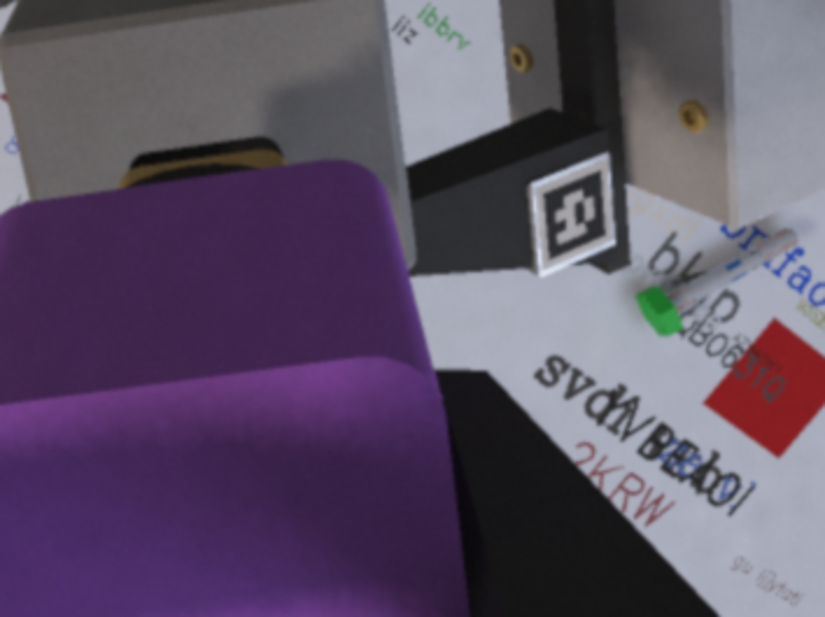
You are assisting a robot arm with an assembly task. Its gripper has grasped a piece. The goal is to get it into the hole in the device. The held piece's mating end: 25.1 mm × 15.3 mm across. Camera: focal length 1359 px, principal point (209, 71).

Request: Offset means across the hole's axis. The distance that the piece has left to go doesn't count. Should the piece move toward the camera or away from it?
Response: away
